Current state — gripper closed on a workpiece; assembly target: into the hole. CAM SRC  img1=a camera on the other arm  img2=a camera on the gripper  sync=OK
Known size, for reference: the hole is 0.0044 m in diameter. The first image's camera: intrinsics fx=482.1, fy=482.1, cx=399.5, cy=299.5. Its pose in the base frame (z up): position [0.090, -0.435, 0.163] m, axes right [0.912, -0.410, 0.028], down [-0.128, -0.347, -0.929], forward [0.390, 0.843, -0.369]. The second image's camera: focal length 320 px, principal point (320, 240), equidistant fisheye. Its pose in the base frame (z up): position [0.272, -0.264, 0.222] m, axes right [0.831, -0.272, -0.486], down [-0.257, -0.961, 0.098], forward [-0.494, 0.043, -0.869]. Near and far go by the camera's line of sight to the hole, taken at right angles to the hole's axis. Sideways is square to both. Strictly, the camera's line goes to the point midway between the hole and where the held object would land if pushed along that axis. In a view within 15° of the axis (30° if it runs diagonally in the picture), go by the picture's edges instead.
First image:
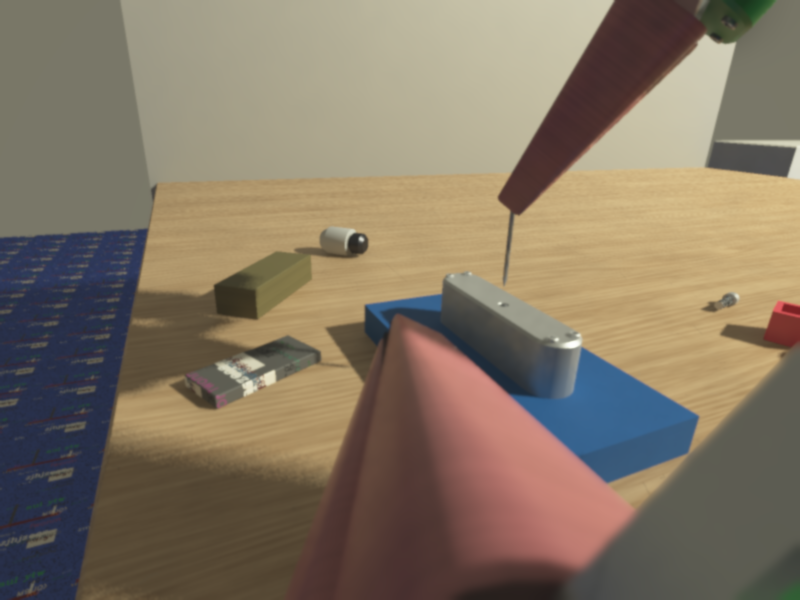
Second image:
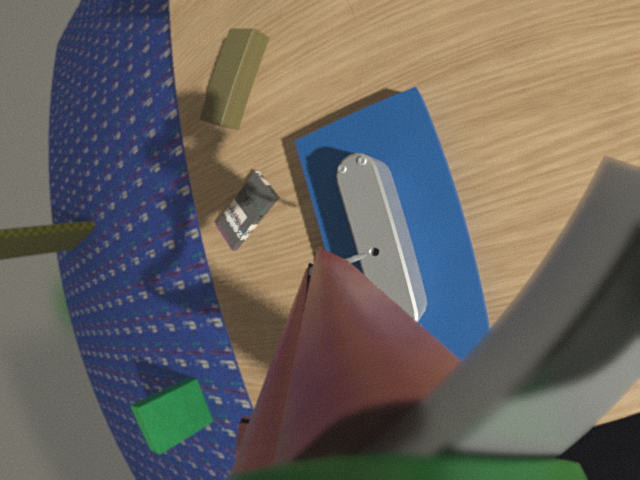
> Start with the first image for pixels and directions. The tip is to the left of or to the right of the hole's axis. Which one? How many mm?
Left, 1 mm
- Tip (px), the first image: (504, 286)
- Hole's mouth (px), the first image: (503, 304)
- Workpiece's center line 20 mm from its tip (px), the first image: (509, 243)
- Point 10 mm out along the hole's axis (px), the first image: (505, 284)
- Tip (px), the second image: (367, 253)
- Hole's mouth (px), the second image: (374, 252)
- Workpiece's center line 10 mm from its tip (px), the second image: (358, 257)
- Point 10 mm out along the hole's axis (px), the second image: (367, 255)
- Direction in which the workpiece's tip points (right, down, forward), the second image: [0.49, -0.10, 0.87]
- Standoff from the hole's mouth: 9 mm
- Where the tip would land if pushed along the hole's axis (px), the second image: (373, 251)
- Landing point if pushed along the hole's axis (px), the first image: (502, 304)
